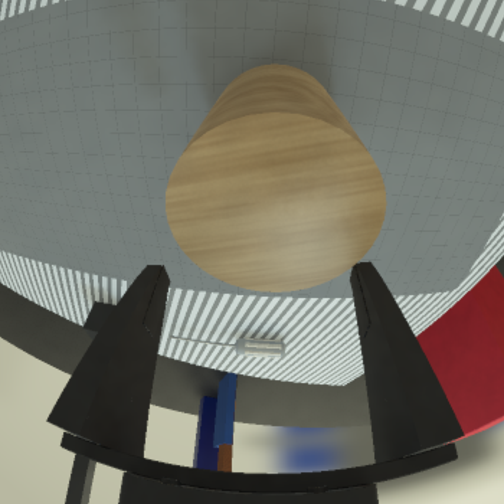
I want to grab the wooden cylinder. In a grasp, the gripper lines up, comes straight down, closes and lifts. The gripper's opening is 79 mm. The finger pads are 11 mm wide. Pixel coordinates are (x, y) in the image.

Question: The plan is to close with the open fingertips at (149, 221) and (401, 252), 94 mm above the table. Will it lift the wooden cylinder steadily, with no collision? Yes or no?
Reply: No
